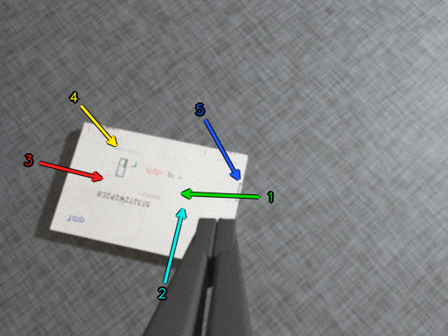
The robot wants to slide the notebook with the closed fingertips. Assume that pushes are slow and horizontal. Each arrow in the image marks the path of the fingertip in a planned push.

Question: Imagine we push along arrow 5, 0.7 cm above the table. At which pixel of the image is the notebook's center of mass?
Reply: (152, 192)

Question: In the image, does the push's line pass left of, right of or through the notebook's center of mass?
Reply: Right of it

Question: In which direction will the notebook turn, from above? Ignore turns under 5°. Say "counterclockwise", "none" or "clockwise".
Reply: clockwise
